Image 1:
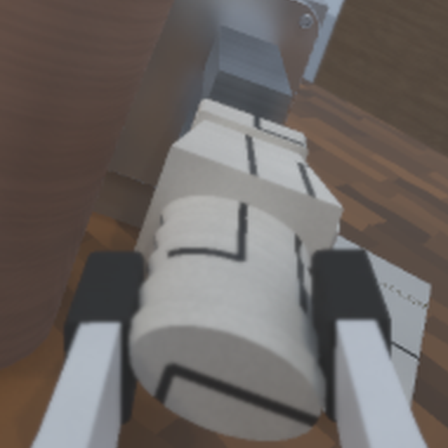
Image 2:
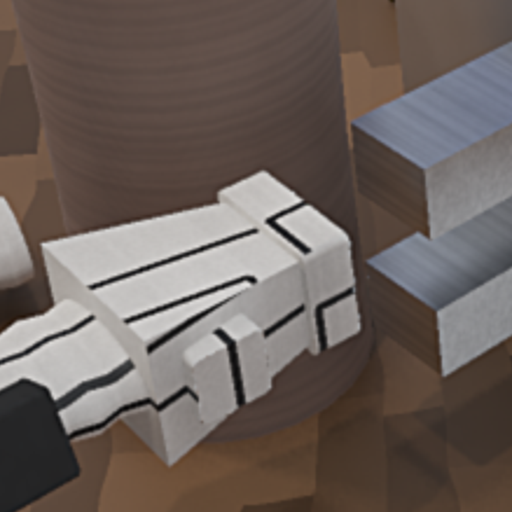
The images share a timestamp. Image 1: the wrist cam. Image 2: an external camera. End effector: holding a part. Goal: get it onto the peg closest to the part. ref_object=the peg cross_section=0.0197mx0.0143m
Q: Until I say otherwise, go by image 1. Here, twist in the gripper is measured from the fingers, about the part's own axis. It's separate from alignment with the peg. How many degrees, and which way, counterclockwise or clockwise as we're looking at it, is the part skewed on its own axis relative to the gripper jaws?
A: 20 degrees clockwise
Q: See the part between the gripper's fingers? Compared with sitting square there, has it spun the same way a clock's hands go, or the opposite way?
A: It has spun the same way as a clock's hands, by 20°.
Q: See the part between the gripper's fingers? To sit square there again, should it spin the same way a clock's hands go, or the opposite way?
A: It should spin the opposite way to a clock's hands, by 20°.
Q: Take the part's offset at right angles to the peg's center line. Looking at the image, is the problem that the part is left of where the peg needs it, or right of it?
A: It's left of it.
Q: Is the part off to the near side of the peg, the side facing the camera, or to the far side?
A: far
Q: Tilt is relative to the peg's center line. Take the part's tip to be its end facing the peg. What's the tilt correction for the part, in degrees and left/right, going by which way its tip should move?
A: 2° left
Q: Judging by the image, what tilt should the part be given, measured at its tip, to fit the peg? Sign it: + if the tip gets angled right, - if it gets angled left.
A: -2°
